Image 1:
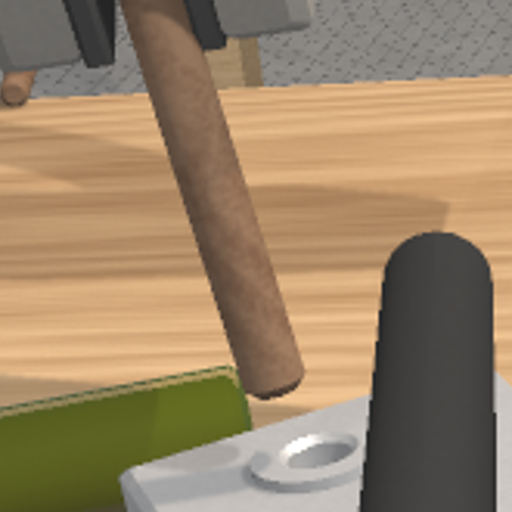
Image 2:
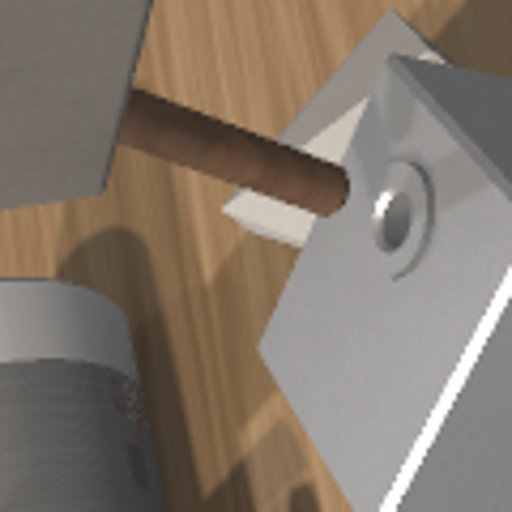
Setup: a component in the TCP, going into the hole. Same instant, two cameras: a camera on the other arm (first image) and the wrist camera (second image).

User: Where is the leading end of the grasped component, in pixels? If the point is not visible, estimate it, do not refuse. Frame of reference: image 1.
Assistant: [278, 392]
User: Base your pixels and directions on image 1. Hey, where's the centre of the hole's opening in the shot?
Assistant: [318, 450]
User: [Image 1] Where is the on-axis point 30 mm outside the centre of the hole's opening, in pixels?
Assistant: [240, 106]
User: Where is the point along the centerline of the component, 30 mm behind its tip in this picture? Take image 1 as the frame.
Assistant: [165, 39]
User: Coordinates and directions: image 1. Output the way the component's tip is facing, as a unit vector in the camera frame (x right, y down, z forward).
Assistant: [0.28, 0.93, 0.25]
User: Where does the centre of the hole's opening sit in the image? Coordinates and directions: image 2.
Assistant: [392, 219]
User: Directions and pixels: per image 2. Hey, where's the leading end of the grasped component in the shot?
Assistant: [339, 194]
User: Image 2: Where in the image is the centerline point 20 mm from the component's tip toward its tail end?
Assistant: [166, 129]
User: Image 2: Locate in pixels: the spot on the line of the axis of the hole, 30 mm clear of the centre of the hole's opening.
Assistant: [117, 175]
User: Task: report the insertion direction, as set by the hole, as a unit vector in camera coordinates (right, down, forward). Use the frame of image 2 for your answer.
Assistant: [0.89, 0.07, 0.45]
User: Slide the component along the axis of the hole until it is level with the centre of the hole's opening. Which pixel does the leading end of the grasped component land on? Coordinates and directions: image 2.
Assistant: [387, 202]
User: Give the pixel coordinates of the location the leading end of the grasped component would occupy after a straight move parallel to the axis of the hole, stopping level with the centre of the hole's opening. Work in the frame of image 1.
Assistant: [292, 454]
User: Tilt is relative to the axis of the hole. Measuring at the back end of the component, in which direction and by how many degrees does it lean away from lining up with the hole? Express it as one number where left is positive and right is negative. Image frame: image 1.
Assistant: +4.6°
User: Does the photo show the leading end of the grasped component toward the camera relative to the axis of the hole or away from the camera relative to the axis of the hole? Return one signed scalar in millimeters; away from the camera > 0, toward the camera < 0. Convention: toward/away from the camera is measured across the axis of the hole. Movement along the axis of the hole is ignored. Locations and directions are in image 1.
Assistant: 0.4
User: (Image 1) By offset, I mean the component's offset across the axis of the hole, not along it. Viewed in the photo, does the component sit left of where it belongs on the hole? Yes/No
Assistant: Yes
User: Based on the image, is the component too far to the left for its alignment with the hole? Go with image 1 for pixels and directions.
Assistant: Yes
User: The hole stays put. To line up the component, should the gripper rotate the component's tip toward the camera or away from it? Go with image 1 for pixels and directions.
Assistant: Rotate the tip 8.1° away from the camera.
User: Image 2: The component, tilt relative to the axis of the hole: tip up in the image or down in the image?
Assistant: down
